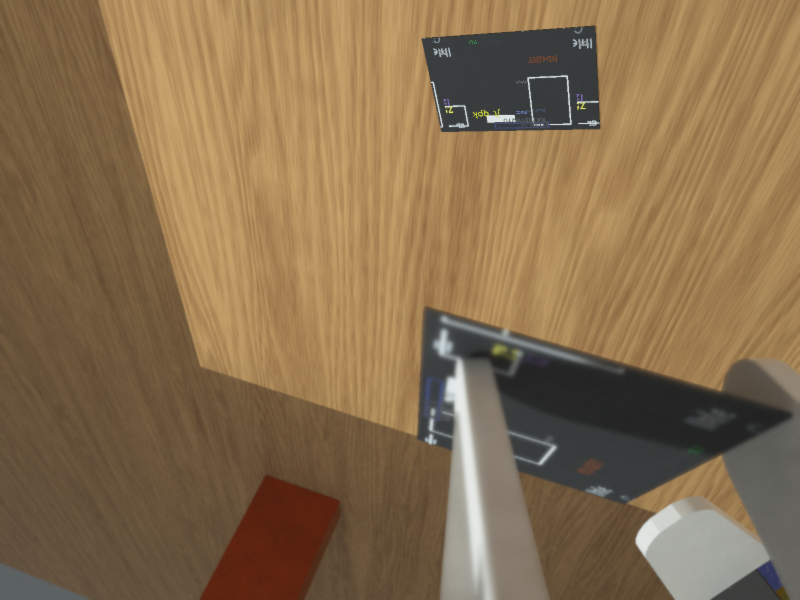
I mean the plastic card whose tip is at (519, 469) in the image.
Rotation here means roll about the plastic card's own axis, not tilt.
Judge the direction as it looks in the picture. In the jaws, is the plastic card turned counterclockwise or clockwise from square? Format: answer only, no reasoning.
Clockwise
